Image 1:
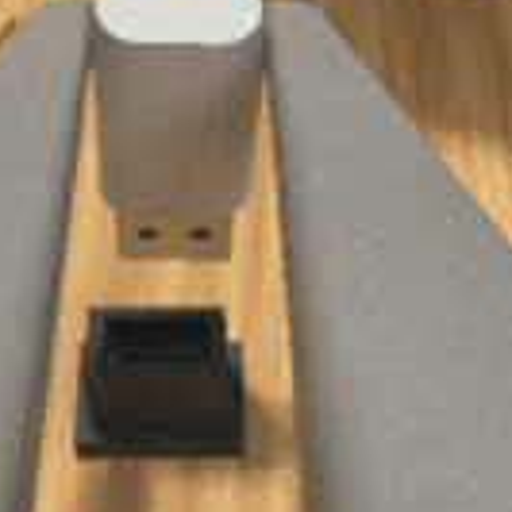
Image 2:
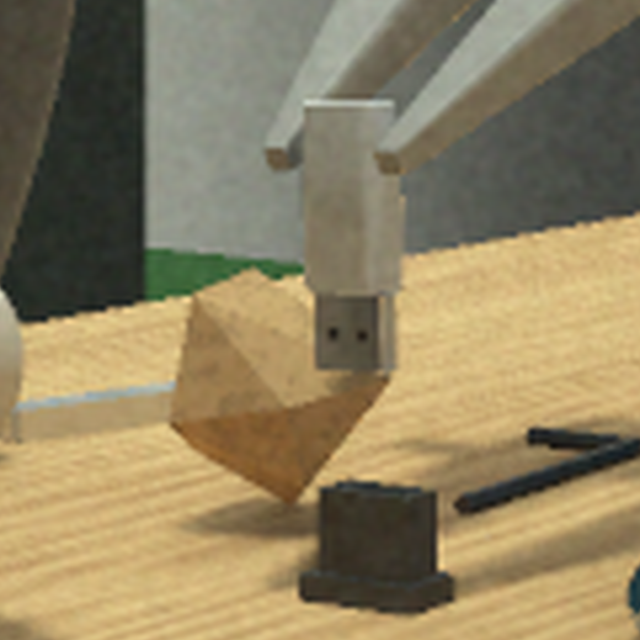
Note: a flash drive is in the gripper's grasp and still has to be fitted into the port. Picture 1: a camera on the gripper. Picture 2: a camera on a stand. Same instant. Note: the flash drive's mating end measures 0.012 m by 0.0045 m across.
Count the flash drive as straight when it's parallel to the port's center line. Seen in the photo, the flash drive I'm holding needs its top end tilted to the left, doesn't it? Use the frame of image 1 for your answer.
Yes
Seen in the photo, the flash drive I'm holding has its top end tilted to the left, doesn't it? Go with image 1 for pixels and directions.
No
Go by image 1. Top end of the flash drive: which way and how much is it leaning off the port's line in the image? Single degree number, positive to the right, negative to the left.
2°
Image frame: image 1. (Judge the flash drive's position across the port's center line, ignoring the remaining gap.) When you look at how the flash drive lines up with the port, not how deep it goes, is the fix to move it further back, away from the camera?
No
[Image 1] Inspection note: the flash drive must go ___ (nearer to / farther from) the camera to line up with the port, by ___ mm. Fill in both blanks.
Nearer to, 1.8 mm
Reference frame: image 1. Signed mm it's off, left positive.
-2.9 mm
